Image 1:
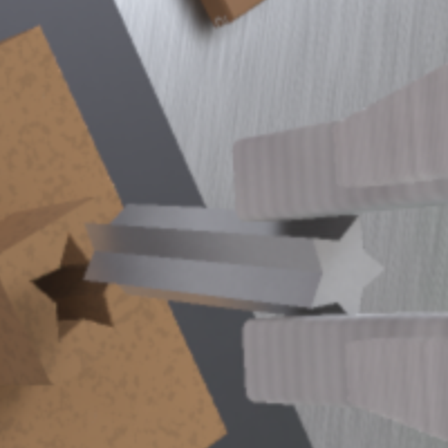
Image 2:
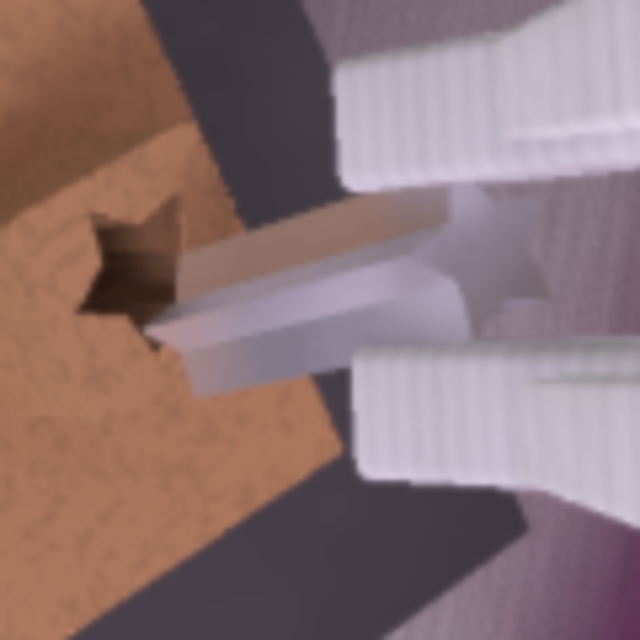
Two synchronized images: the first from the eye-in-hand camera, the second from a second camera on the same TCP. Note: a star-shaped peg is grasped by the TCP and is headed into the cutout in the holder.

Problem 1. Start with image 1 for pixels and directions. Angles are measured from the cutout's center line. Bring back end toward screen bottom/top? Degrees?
Toward screen top, 8°
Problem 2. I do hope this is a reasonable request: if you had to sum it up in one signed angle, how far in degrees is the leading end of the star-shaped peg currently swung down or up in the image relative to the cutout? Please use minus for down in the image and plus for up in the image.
+8°
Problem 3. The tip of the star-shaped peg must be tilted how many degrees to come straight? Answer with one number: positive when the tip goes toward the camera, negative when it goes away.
-2°
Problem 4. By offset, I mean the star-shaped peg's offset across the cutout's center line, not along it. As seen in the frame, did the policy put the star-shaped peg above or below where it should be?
Above
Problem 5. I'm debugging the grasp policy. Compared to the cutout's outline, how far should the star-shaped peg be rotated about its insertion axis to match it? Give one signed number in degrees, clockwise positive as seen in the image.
-25°
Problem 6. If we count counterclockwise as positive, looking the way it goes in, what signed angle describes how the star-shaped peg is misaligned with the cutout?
-25°
